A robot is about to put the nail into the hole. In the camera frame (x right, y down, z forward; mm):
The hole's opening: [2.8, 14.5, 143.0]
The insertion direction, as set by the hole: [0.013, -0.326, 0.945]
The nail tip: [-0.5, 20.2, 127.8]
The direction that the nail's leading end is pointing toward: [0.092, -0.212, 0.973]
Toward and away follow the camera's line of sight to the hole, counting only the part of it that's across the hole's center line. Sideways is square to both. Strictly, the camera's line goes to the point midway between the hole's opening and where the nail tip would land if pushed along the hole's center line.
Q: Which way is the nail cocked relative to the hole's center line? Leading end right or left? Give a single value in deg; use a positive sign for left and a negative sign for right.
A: -5
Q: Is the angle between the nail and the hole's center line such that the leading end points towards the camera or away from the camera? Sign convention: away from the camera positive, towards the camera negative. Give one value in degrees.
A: 7
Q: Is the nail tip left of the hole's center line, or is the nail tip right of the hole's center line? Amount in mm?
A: 3.0 mm left
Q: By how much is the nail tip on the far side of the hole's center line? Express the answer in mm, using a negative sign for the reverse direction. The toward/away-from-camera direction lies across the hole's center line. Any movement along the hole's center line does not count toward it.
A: 0.4
